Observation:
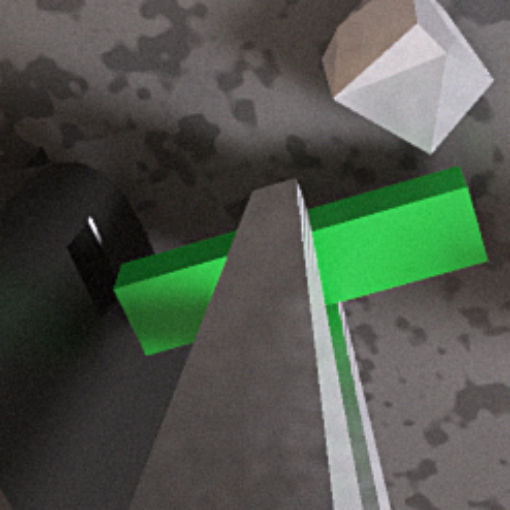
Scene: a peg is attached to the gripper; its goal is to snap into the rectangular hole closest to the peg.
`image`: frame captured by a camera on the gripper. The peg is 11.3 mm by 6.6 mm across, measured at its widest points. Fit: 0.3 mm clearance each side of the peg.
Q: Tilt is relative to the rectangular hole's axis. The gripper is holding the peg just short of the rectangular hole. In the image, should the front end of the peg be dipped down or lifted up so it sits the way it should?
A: up
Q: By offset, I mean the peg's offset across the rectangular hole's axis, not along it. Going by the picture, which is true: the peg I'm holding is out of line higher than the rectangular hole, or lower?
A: lower
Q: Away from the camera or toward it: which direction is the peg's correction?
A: Toward the camera.
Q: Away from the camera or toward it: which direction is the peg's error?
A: Away from the camera.
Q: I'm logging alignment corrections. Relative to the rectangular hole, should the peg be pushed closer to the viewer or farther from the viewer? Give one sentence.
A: It should be pushed closer to the viewer.
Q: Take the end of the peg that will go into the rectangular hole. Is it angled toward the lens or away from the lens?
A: Toward the lens
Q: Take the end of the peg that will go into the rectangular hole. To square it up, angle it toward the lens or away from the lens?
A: Away from the lens
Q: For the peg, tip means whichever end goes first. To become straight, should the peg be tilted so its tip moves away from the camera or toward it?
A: It should be tilted so its tip moves away from the camera.
